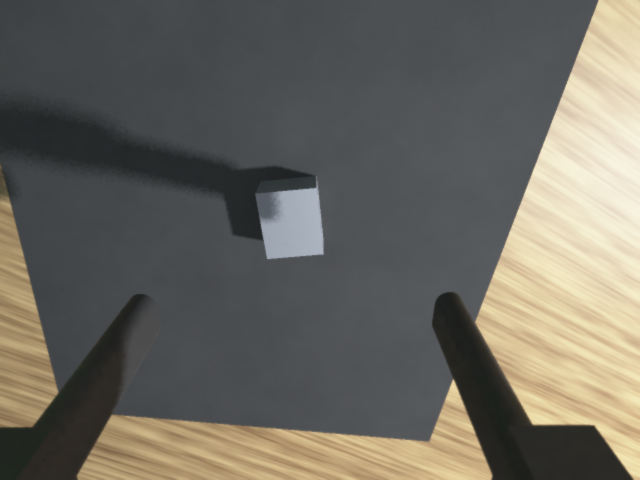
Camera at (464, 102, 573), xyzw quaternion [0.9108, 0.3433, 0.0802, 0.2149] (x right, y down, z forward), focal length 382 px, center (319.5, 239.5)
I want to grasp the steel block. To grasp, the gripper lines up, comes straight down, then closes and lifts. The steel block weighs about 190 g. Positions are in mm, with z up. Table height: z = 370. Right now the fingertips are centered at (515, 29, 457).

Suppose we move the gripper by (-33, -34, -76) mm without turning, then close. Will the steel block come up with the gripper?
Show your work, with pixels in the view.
Open fingertips: (128, 235) and (312, 233)
Their height above the table: 10 mm
Way in: a finger hits the steel block at (323, 253).
Answer: No.

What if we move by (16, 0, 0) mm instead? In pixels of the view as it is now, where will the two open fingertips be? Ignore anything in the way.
(196, 335) and (460, 334)

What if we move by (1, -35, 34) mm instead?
(67, 444) and (381, 442)
